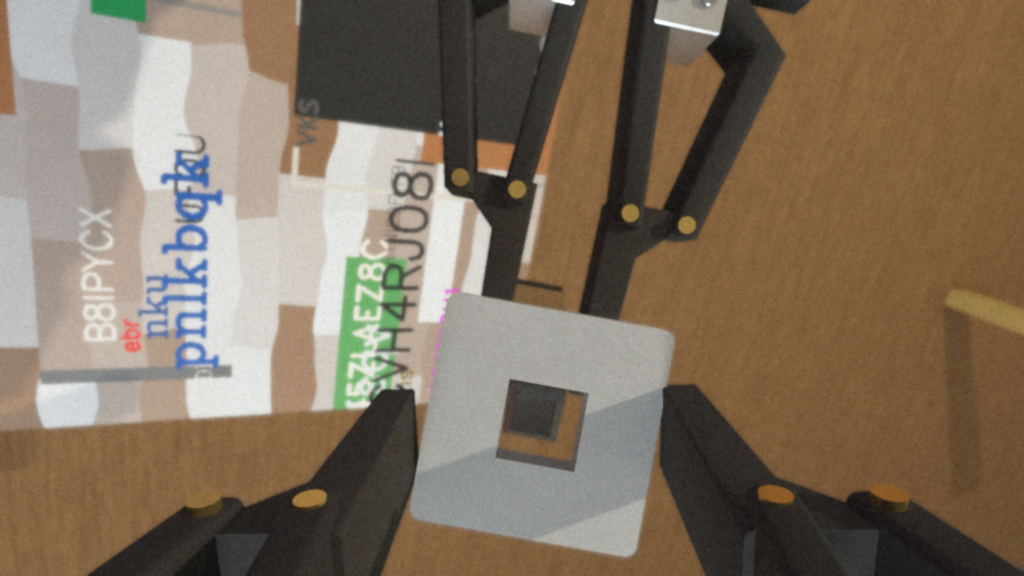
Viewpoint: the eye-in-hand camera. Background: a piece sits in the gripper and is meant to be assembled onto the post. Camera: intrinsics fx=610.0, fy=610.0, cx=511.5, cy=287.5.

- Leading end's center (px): (540, 417)
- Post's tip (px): (534, 415)
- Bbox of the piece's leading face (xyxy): [413, 290, 667, 542]
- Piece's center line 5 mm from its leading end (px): (541, 422)
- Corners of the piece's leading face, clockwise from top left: (452, 290), (667, 329), (627, 542), (413, 504)
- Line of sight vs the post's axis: 23.8 degrees
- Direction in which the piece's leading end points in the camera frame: [0.00, -0.02, 1.00]
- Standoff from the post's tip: 5 mm
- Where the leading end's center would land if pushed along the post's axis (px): (539, 408)
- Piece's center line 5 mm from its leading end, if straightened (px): (540, 426)

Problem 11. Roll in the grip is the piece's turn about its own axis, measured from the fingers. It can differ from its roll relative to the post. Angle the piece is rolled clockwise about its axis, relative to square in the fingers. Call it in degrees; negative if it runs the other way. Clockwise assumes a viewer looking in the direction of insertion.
11.6

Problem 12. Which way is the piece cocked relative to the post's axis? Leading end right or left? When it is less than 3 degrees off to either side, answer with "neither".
neither

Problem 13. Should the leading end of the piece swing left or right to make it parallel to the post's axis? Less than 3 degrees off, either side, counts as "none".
none

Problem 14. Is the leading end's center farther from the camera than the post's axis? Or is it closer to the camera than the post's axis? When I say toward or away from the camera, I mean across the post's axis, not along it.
Closer

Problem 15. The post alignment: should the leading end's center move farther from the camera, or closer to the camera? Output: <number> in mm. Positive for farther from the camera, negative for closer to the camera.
2

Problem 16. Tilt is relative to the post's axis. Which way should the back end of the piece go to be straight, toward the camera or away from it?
Away from the camera, by 11.0°.

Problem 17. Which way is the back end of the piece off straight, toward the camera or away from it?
Toward the camera, by 11.0°.
